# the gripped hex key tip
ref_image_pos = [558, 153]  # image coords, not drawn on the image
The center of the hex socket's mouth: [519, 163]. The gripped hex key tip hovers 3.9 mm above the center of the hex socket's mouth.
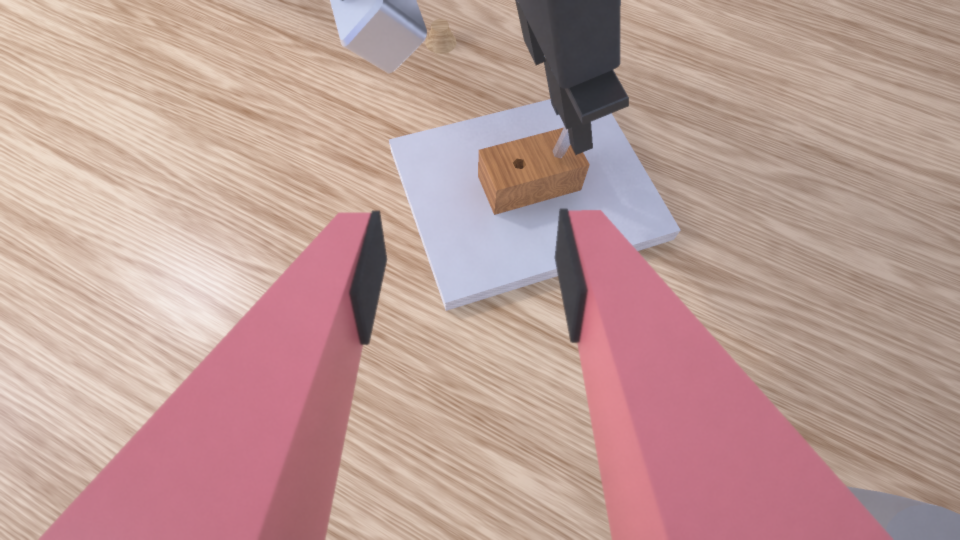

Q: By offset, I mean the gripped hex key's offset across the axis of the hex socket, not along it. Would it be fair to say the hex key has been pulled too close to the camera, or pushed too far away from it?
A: pushed
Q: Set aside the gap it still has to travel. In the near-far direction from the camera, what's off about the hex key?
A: It's too far from the camera.
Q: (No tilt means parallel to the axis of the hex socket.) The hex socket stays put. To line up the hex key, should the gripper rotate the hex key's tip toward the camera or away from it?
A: Rotate the tip 11.3° toward the camera.
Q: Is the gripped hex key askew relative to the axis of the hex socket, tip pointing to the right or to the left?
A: left
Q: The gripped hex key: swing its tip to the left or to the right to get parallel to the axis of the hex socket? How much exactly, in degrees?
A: 6.2 deg right
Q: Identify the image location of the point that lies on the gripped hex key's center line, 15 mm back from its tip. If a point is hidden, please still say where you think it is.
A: [564, 141]
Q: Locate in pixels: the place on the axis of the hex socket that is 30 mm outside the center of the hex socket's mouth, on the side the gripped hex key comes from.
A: [524, 129]
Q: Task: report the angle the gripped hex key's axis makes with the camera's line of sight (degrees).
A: 29.5
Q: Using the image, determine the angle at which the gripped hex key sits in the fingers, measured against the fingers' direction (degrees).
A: 20.4
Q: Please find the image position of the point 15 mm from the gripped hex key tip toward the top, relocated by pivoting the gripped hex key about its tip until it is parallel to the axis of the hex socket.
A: [562, 136]
